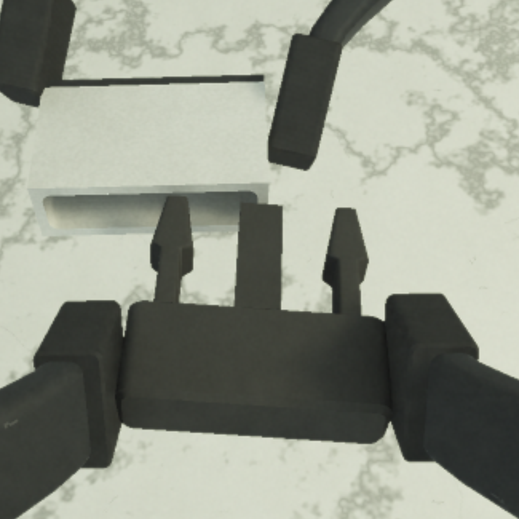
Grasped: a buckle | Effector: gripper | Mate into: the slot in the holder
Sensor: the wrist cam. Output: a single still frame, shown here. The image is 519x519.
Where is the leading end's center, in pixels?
(260, 217)

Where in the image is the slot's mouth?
(151, 210)

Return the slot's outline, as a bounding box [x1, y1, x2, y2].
[40, 190, 257, 229]

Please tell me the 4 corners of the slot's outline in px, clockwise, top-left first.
(40, 196), (257, 190), (257, 224), (50, 229)

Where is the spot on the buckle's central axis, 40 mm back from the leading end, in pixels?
(253, 403)

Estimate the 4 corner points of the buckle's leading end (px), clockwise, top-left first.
(166, 195), (356, 208), (349, 239), (167, 226)

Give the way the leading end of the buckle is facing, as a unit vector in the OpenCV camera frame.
[0.05, -0.81, 0.59]

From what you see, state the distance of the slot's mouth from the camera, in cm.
16.2 cm

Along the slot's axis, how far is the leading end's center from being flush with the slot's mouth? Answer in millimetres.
2.7 mm

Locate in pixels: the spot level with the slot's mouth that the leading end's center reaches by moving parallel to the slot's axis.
(259, 206)

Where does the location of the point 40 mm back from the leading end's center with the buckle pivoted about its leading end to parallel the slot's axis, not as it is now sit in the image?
(267, 414)

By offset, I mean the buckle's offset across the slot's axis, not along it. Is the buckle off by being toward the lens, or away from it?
Toward the lens, 1.5 mm.

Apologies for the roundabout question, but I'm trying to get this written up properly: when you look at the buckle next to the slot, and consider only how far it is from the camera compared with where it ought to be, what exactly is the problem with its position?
It's too close to the camera

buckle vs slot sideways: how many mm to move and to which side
19.6 mm, left

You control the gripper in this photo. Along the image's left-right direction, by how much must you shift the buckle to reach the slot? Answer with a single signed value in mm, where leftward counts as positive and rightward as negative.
+19.6 mm

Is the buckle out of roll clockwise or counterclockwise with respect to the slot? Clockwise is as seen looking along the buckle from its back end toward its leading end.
clockwise

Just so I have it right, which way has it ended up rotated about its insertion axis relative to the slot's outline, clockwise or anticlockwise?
Clockwise

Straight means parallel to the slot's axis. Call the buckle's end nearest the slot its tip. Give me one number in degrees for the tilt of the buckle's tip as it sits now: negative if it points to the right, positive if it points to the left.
-3°

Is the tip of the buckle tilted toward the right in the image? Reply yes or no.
yes

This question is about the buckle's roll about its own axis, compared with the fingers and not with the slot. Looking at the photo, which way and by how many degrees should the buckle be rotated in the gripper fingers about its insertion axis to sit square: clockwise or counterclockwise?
counterclockwise, 4°

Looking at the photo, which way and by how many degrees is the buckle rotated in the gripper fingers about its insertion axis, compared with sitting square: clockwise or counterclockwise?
clockwise, 4°

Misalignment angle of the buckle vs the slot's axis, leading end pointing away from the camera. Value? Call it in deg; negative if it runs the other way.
5
